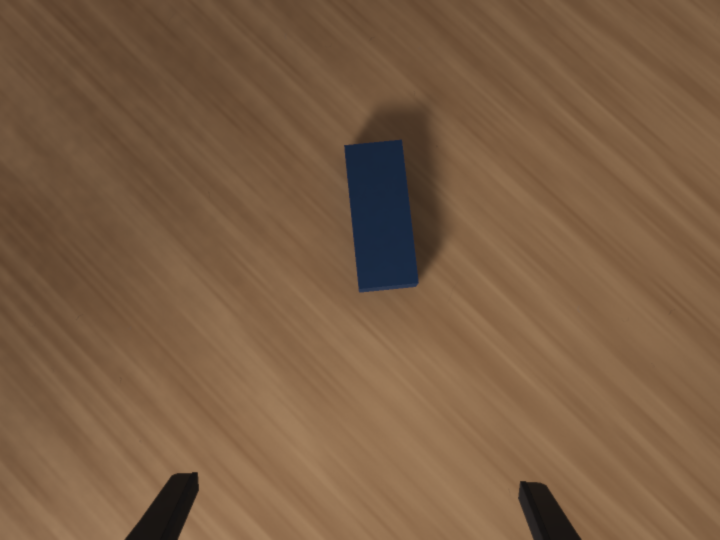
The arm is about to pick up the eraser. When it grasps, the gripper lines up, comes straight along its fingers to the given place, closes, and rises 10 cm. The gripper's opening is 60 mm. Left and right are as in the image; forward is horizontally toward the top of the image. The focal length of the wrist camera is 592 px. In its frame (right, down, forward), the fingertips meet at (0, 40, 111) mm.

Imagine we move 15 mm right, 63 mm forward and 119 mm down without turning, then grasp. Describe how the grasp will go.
It's held firmly, and lifts cleanly.
